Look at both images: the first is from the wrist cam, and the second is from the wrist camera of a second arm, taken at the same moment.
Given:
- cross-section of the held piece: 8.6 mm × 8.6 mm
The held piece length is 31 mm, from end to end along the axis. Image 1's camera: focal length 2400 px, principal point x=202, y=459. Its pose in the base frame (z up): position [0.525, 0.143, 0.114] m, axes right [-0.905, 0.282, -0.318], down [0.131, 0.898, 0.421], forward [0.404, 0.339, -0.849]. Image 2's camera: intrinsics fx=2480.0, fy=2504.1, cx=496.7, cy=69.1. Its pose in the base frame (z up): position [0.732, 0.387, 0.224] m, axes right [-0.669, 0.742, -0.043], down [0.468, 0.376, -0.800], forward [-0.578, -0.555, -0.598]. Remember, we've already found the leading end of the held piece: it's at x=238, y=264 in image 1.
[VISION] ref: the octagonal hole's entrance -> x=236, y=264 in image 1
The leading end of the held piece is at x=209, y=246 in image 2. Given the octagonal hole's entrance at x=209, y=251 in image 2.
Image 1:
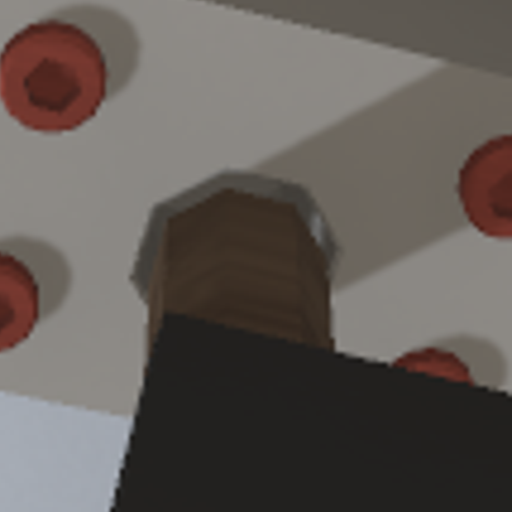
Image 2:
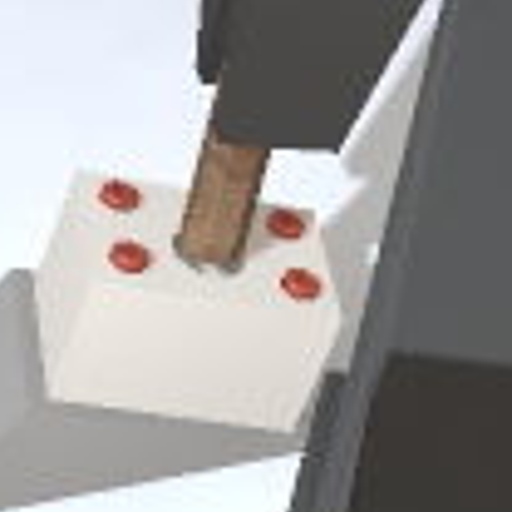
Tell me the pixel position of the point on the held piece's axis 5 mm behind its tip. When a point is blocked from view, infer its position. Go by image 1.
x=238, y=310
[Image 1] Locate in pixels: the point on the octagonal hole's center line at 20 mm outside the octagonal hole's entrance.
x=281, y=479
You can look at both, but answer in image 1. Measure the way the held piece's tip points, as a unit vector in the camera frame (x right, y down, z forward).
[0.01, -0.52, 0.85]
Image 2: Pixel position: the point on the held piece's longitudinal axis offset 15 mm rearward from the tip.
x=233, y=159
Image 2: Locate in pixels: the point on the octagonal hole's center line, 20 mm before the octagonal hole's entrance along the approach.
x=256, y=136
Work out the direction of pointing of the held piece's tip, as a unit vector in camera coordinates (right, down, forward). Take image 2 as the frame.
[-0.27, 0.82, 0.51]
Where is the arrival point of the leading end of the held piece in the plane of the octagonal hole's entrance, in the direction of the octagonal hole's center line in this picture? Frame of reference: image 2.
x=208, y=249
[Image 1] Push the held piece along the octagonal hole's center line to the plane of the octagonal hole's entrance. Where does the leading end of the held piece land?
x=237, y=259
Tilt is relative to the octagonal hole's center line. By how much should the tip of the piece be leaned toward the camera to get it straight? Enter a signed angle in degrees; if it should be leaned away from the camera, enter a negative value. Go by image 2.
2°
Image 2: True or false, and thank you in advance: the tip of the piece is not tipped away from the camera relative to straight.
False
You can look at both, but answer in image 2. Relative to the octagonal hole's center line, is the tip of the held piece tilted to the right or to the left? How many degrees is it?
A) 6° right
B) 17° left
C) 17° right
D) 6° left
A
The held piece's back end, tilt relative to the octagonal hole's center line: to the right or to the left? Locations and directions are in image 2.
left
